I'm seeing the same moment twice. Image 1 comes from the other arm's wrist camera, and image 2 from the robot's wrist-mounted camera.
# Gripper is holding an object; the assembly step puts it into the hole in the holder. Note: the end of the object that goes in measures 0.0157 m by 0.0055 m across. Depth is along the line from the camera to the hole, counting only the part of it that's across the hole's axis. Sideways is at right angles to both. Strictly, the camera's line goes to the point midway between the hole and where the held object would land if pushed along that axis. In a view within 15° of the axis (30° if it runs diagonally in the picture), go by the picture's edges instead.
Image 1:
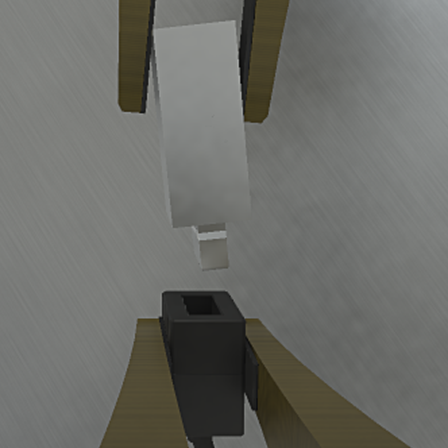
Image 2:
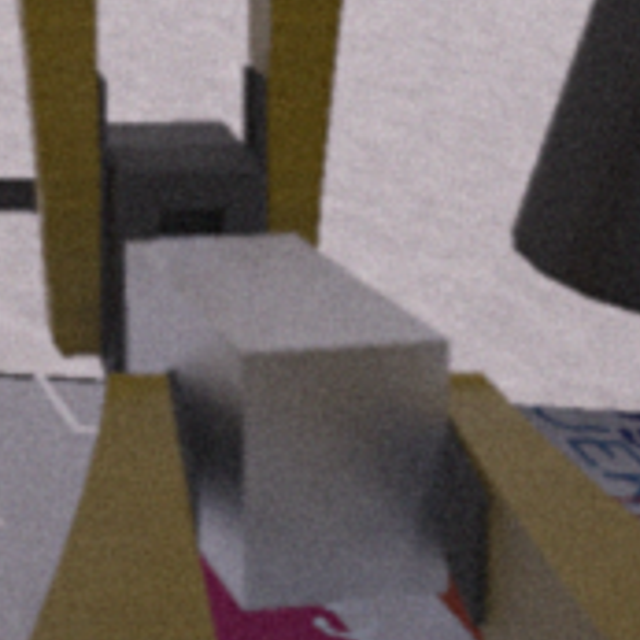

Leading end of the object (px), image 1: [210, 260]
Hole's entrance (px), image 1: [201, 304]
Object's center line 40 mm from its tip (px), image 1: [193, 71]
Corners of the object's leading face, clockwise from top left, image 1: [194, 254], [218, 251], [228, 268], [202, 270]
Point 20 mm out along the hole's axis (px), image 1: [202, 211]
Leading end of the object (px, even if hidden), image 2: [184, 316]
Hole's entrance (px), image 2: [190, 293]
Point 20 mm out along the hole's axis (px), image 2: [221, 354]
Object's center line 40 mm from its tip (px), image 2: [310, 439]
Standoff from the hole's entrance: 9.5 mm
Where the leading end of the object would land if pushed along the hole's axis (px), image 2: [171, 289]
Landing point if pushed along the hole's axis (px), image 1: [210, 304]
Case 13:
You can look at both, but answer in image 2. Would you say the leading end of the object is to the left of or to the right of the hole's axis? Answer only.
Left
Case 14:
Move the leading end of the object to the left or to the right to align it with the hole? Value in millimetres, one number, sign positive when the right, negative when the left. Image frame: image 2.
1.5
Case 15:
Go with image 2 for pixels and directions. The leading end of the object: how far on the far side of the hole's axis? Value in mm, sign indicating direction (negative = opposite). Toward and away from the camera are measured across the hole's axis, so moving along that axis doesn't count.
-1.2
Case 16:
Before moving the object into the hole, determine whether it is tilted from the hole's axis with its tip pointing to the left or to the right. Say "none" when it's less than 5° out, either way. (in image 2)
Left
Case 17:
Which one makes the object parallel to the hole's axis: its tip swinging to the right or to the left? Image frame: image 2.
Right
